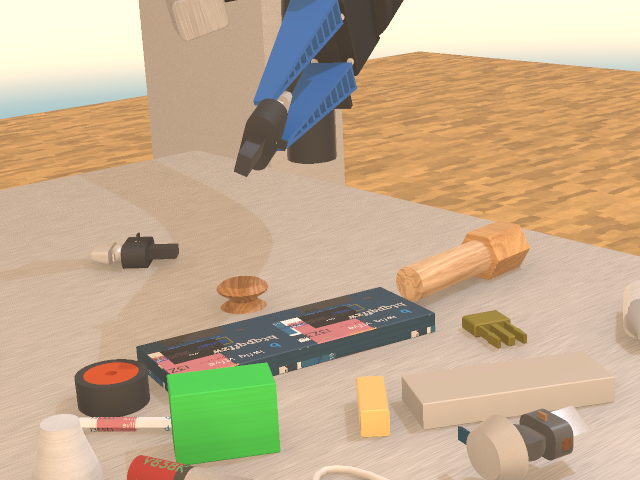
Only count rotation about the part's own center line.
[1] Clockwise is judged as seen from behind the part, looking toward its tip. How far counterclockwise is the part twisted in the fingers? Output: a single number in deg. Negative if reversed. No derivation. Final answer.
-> 27

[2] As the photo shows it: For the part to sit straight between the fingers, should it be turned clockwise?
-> no

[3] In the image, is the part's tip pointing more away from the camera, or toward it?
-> toward

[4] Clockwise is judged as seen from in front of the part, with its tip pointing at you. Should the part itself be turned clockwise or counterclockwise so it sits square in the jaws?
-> counterclockwise

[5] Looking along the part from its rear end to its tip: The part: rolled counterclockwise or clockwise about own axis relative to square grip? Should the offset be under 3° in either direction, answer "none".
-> counterclockwise
